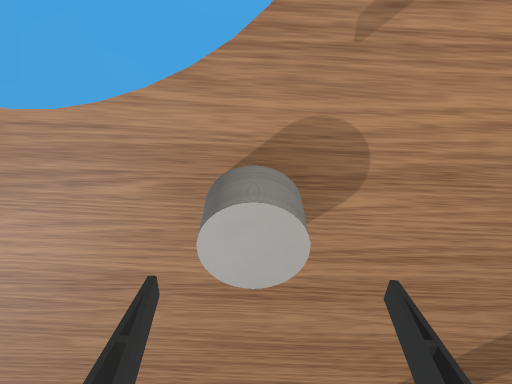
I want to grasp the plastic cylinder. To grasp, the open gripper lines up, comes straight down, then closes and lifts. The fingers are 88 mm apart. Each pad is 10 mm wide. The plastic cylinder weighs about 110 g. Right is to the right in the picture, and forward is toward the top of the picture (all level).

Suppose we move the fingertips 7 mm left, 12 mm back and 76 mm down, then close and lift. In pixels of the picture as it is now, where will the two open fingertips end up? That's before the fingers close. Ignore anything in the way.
[179, 201] and [328, 204]

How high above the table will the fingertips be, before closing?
17 mm

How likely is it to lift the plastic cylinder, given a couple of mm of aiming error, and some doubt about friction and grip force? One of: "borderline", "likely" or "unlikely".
likely

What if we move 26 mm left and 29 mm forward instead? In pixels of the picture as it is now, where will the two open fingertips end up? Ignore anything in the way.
[69, 226] and [328, 231]

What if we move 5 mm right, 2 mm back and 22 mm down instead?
[181, 250] and [380, 254]

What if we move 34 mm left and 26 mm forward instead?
[46, 233] and [302, 238]

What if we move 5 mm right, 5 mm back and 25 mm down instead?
[182, 251] and [377, 255]
